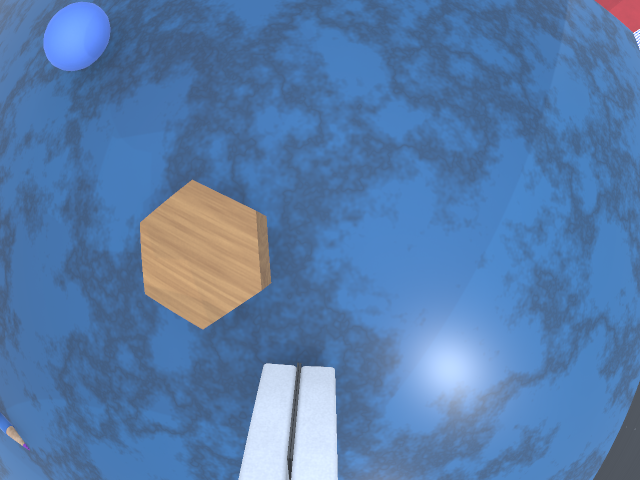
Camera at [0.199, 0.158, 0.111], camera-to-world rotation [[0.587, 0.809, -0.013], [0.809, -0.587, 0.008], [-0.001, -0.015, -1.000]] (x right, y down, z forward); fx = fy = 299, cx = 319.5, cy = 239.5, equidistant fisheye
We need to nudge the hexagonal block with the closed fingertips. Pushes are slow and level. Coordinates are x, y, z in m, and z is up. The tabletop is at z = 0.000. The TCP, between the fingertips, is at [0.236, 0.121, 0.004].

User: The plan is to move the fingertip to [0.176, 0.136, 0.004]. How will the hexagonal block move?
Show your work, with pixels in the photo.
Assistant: The push goes from [299, 379] to [236, 229].
In the photo, it goes mostly up.
The center of mass is at [205, 254]. Projected to the push's height, it's at [210, 253].
The push's line passes right of the center of mass.
Pushing up, right of the center of mass, turns it counterclockwise.
Answer: It slides, and turns counterclockwise by about 30° (seen from above).
